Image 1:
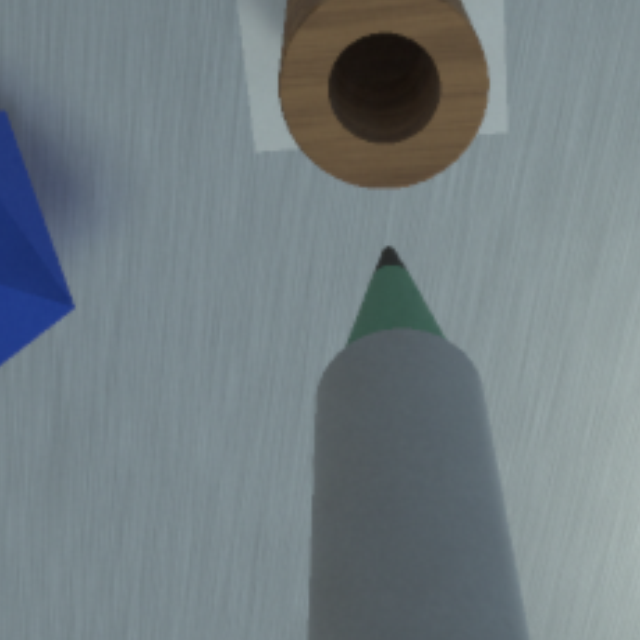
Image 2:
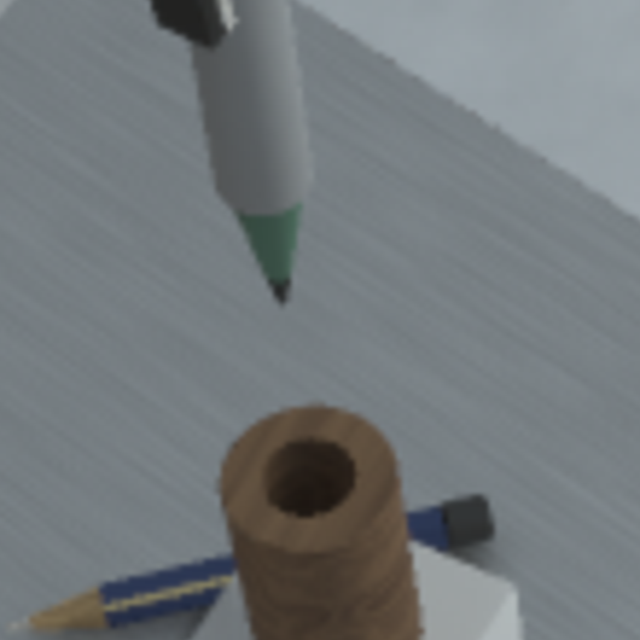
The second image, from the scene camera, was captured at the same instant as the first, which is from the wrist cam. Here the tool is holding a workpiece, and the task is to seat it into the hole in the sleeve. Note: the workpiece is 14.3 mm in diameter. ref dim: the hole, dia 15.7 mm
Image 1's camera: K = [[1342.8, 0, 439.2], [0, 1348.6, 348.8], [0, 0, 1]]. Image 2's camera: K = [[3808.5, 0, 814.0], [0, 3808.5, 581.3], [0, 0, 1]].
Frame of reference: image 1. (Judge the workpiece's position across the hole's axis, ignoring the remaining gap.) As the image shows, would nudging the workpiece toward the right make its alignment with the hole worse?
No
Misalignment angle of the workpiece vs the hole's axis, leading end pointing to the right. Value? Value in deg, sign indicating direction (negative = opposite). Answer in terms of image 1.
1
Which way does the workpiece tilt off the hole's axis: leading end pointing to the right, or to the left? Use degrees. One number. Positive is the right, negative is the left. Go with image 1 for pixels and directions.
1
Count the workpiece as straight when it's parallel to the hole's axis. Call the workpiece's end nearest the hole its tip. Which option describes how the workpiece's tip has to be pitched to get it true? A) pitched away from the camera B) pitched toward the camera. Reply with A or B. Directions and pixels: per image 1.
A
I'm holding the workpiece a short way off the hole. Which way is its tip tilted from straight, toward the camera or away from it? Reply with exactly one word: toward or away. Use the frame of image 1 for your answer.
toward
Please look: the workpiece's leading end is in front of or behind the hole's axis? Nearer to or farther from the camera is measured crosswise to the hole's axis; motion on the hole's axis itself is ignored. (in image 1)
behind
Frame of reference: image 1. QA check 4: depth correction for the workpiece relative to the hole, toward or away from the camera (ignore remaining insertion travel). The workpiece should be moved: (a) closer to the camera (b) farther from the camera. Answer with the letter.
a
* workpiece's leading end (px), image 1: (389,252)
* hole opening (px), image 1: (384,89)
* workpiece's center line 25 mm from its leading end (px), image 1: (397,368)
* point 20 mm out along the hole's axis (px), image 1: (391,131)
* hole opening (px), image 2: (308,477)
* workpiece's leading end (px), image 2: (282,300)
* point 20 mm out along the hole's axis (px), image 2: (294,405)
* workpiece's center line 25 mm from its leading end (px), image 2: (267,201)
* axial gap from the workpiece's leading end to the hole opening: 51.9 mm
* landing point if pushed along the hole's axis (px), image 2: (319,493)
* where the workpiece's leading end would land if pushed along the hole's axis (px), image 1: (371,113)
